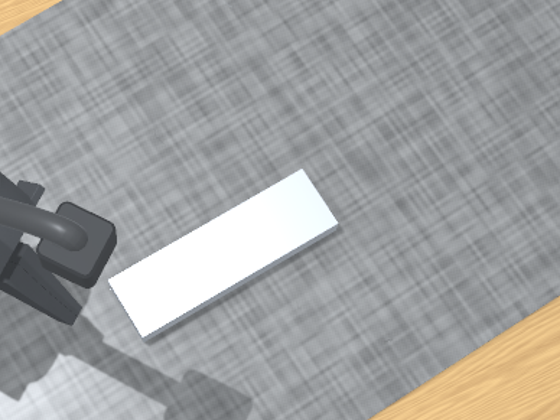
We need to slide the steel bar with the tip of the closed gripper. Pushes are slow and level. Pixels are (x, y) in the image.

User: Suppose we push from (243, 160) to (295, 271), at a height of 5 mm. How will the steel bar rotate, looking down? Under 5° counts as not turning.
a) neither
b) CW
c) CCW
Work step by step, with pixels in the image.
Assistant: In the image, it goes mostly down.
The center of mass is at (223, 254).
The push's line passes right of the center of mass.
Pushing down, right of the center of mass, turns it clockwise.
Answer: b
